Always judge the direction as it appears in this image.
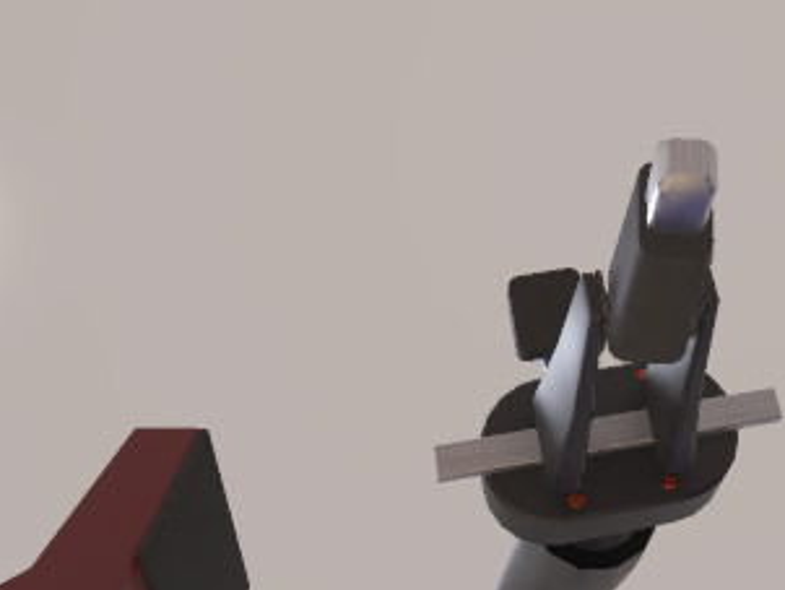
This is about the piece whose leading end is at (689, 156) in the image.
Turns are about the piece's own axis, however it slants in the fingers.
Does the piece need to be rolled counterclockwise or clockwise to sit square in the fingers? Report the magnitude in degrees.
12° counterclockwise
